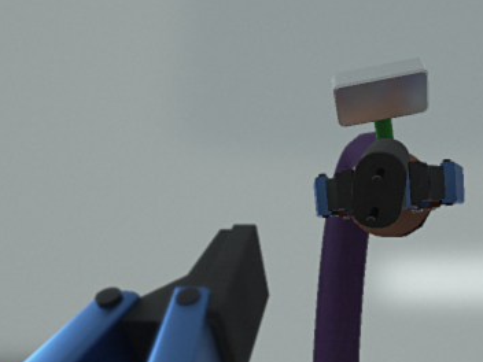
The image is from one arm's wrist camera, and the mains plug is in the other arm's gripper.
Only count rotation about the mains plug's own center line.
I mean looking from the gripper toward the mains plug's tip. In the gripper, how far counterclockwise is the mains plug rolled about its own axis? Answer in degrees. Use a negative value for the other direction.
14

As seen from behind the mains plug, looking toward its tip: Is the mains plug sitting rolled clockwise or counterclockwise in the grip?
counterclockwise

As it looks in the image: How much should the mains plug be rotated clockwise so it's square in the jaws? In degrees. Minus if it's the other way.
-14
